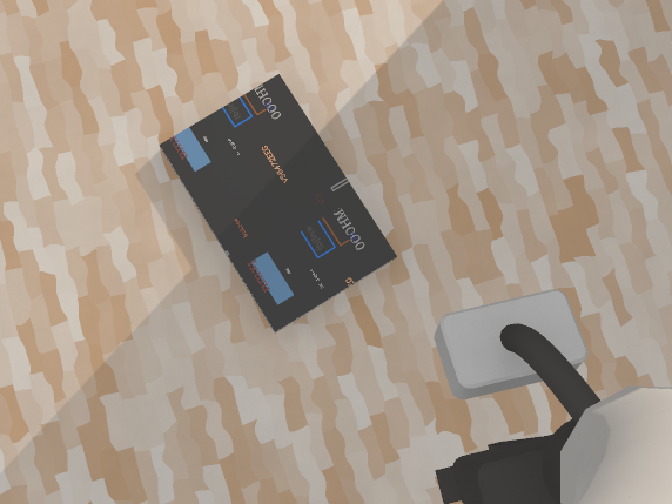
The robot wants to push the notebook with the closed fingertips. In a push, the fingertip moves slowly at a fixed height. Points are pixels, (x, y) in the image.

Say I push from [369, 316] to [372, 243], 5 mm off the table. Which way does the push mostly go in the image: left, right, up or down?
up

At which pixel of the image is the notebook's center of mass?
[276, 201]

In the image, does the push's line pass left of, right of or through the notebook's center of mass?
Right of it

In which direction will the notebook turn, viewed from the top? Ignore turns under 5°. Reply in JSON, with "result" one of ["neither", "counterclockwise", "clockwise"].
{"result": "counterclockwise"}
